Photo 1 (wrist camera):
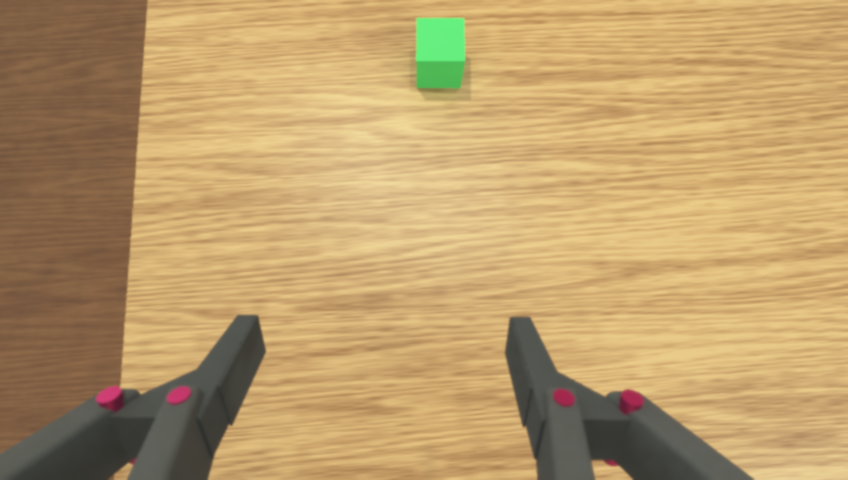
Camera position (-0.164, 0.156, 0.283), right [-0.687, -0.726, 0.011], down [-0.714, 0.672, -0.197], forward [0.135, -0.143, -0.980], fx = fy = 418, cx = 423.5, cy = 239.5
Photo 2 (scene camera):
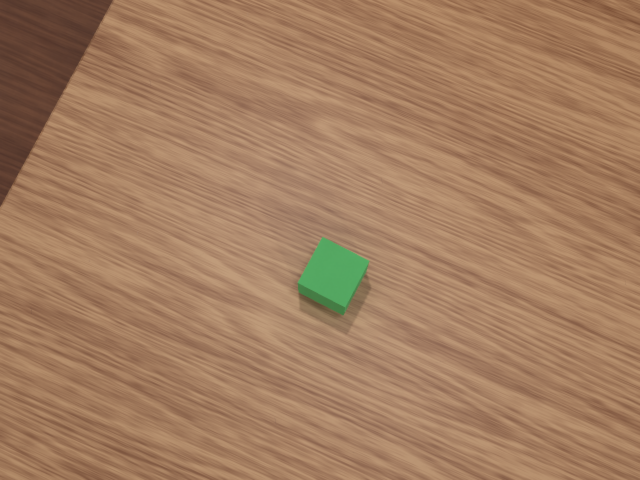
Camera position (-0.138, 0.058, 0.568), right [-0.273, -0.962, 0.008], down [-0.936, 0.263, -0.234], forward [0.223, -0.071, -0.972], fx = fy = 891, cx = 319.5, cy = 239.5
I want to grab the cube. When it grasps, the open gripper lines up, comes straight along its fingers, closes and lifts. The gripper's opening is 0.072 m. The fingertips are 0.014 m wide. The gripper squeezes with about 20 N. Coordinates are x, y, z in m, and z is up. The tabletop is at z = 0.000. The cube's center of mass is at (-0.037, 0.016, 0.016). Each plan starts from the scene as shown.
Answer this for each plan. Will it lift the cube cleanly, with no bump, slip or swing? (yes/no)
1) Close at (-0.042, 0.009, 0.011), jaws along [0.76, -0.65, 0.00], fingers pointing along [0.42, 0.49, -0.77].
yes
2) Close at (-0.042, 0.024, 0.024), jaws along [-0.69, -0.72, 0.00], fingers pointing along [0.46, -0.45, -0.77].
yes
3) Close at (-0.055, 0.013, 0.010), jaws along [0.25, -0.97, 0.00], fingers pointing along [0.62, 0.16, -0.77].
no
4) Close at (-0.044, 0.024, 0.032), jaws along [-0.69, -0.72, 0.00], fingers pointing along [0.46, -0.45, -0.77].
yes
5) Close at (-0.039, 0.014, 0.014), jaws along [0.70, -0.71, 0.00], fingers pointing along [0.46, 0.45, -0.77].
yes
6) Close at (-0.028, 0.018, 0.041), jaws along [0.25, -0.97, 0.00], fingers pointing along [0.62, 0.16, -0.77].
no
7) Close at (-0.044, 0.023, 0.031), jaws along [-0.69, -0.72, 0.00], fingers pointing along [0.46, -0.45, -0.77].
yes
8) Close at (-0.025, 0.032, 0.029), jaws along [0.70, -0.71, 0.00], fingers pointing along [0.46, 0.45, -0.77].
yes
